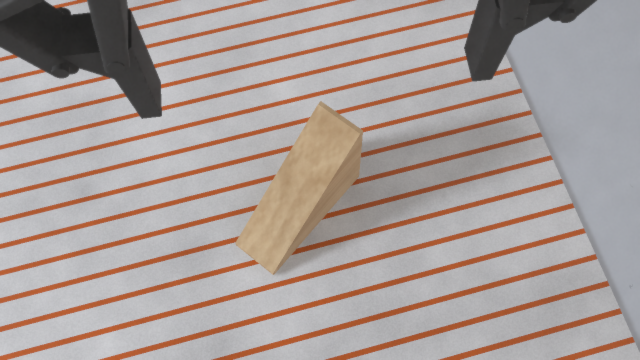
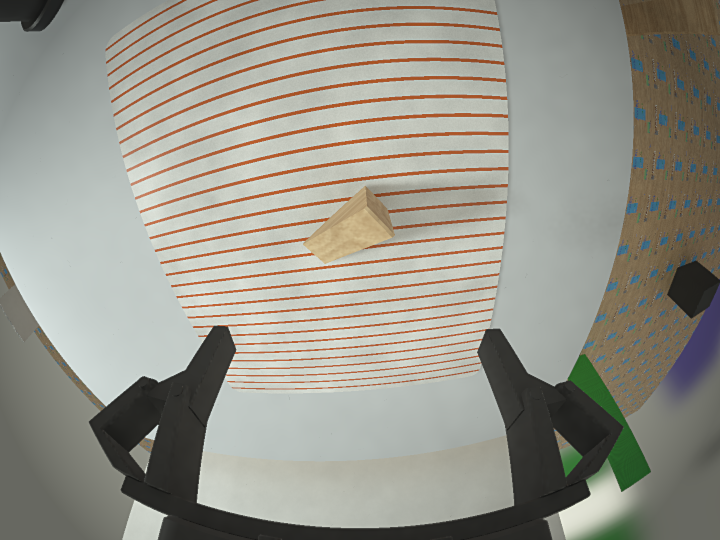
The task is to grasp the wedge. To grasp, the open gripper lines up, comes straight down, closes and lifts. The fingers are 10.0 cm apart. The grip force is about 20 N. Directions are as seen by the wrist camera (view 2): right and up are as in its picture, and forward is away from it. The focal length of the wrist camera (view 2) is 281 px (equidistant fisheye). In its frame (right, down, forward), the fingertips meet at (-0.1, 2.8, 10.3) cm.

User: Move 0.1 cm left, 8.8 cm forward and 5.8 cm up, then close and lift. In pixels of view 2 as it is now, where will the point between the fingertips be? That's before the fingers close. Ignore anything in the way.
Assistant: (357, 226)

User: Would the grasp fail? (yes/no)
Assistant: no

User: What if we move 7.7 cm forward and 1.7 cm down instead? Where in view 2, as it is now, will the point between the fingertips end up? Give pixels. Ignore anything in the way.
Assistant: (358, 338)

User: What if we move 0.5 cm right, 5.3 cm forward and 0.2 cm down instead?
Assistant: (366, 322)

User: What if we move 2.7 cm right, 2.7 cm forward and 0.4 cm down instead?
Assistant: (414, 337)

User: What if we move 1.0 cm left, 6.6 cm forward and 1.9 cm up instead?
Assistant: (341, 285)
